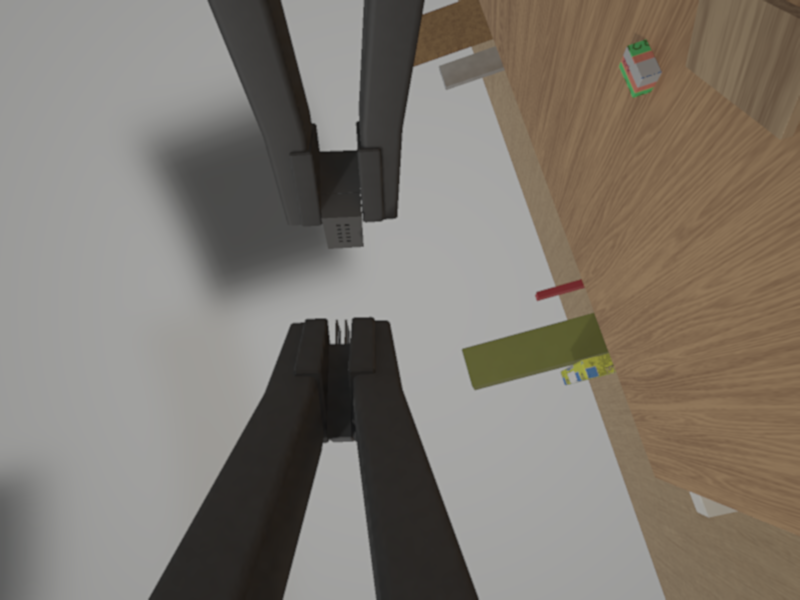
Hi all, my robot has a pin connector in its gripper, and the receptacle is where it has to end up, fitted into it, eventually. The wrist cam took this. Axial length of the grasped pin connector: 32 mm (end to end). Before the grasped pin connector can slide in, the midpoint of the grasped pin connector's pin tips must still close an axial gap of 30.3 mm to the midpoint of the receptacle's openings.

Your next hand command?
Swing the pin connector's tail end 3° right, pivoting on its leading end. Shift the pin connector 1.6 mm right and 0.6 mm farther from the camera. Then guide it straight in.

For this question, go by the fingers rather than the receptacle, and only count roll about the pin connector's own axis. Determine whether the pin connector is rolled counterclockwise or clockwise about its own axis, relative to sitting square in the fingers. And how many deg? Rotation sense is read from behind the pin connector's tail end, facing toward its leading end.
0°

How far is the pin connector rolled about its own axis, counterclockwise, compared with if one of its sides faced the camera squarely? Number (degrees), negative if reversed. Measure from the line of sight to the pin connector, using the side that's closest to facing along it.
5

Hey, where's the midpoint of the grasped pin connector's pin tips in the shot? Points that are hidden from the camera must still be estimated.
(342, 325)

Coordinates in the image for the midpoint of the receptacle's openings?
(344, 233)

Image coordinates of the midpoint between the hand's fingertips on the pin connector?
(342, 352)

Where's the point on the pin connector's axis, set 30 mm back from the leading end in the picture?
(341, 432)

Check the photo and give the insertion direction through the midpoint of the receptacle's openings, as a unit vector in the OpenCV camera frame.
[-0.09, -0.94, 0.34]

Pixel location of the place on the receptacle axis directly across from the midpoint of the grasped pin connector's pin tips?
(348, 325)

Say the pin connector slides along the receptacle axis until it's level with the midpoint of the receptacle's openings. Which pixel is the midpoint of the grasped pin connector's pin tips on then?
(338, 232)
